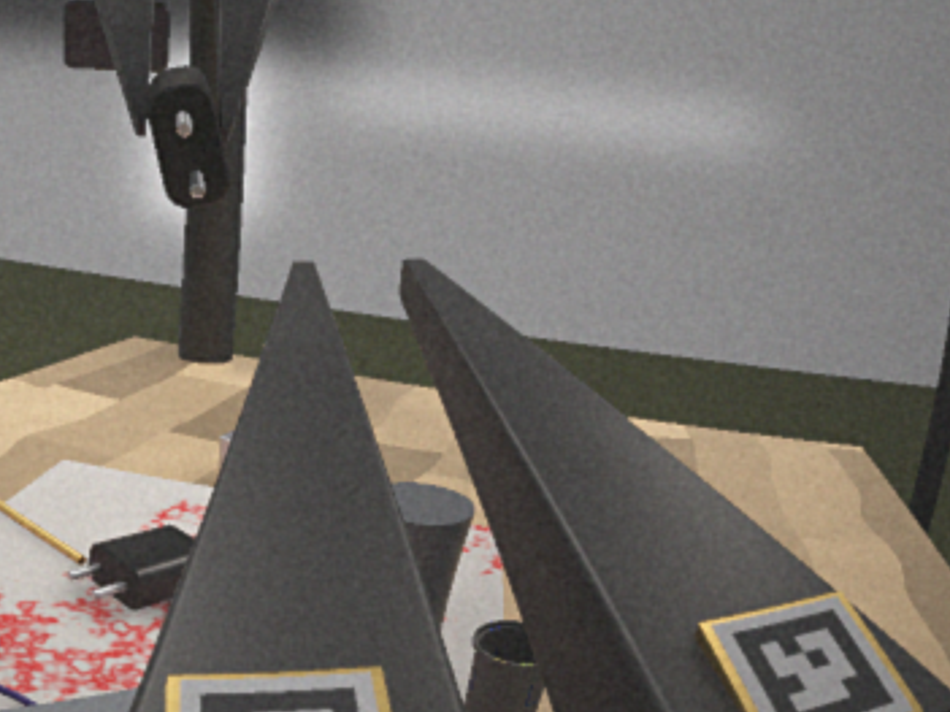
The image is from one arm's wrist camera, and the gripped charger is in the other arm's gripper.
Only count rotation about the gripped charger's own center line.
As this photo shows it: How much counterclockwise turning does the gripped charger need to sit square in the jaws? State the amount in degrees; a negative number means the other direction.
-16.0
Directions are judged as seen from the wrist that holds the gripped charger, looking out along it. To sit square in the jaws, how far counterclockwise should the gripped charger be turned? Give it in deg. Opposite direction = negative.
+16.0
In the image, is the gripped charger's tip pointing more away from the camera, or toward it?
toward
